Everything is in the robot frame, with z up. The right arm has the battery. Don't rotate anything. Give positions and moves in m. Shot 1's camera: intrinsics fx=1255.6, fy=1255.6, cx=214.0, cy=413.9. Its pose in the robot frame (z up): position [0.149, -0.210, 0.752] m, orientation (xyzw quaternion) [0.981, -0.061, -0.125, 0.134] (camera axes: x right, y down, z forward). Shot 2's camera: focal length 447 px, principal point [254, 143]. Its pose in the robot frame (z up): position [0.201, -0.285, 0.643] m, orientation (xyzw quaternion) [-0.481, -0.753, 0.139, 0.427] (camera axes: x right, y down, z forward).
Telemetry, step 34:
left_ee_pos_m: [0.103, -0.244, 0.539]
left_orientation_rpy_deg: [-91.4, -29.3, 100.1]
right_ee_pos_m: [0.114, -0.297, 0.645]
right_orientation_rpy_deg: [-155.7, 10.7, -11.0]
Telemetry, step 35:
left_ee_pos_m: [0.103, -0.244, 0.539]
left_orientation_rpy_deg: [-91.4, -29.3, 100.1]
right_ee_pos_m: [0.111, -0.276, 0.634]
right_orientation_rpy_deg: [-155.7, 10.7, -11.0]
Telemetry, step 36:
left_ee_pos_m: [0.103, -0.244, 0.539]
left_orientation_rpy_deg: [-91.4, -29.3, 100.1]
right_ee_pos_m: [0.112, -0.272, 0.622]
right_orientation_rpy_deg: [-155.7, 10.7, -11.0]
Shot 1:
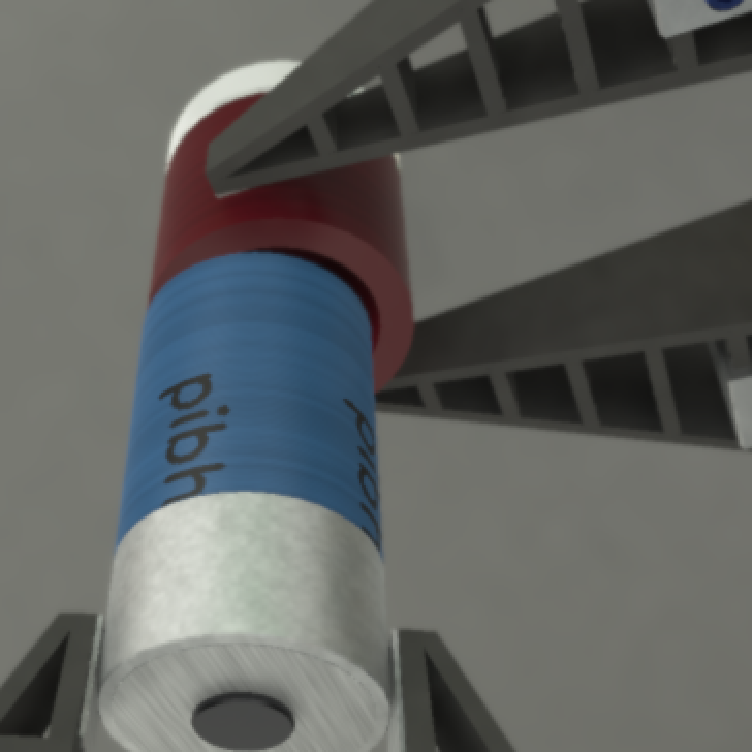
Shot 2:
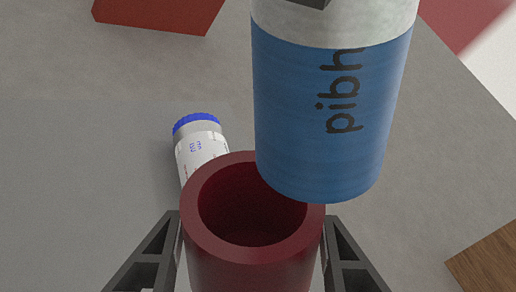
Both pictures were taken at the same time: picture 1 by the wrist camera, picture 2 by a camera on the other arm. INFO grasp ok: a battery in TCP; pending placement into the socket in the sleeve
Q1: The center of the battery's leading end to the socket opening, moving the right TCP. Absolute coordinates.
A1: [0.110, -0.276, 0.594]
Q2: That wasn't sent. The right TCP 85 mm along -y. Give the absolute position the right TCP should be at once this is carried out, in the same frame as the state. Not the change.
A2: [0.112, -0.357, 0.622]
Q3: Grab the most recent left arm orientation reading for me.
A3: [-91.4, -29.3, 100.1]
